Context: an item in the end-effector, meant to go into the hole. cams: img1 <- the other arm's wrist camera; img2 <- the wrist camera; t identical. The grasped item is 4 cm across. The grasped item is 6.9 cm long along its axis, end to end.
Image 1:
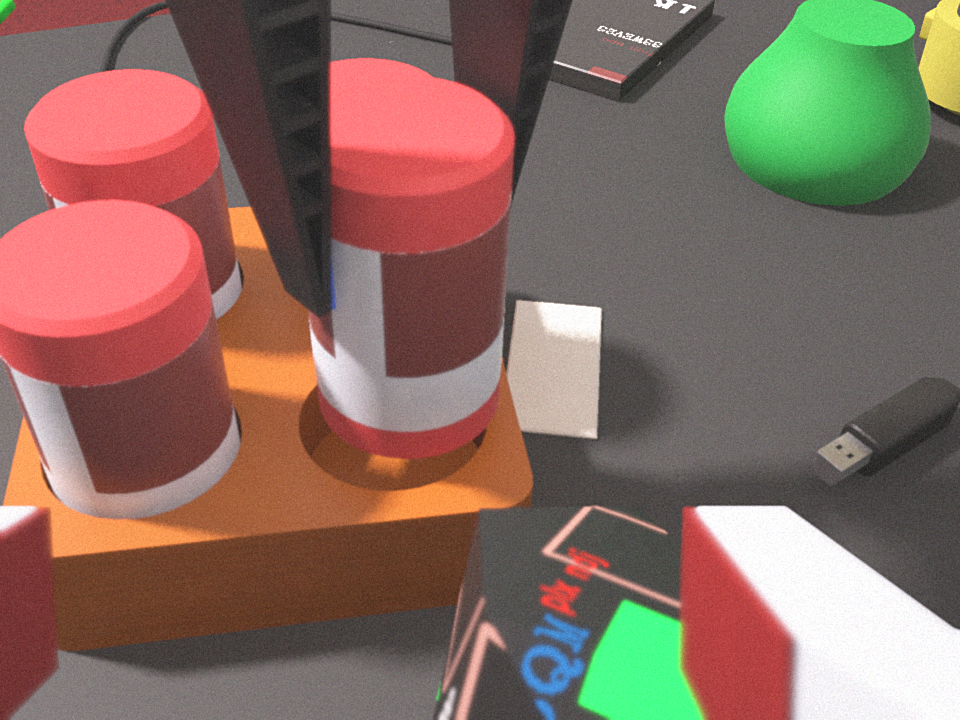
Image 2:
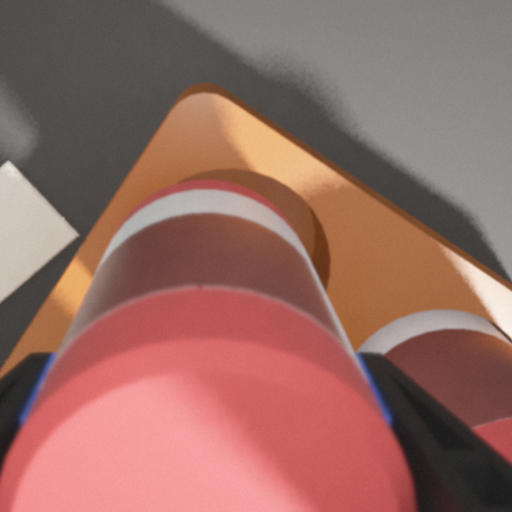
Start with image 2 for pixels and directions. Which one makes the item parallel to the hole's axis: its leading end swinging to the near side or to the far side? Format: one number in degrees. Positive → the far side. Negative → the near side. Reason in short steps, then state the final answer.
If it were straight, the item would be seen about 21° from end-on
It's seen about 21° from end-on
Its back end leans 21 - 21 = 0°
So: 0
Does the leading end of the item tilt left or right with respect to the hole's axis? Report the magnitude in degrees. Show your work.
Leading end at [205, 274]
50 mm back along its center line: [205, 423]
If it were straight, that would be at [205, 423]
The difference has a component of 0.0 px left
At about 8.16 px/mm, that's 0.0 / 8.16 = 0.0 mm
Its back end leans asin(0.0 / 50) = 0° that way
So: 0°
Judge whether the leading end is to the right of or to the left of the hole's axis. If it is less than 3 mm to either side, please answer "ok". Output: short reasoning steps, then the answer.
Leading end at [205, 274], hole at [228, 268]
Gap along the axis ≈ 3.2 mm
Pushed straight in, it lands at [205, 268]
Its miss has a component of 23.2 px left
Scale that way ≈ 4.83 px/mm
Offset = 23.2 / 4.83 = 4.8 mm
So: Left
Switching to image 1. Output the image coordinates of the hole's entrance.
[393, 418]
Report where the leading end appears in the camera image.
[409, 397]
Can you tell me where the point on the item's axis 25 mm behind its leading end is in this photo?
[407, 312]
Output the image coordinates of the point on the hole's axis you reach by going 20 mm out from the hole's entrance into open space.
[390, 352]
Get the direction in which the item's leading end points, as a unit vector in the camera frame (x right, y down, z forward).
[-0.03, 0.73, 0.68]
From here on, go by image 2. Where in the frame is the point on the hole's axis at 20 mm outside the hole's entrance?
[232, 308]
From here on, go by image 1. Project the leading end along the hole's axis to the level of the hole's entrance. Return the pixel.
[409, 407]
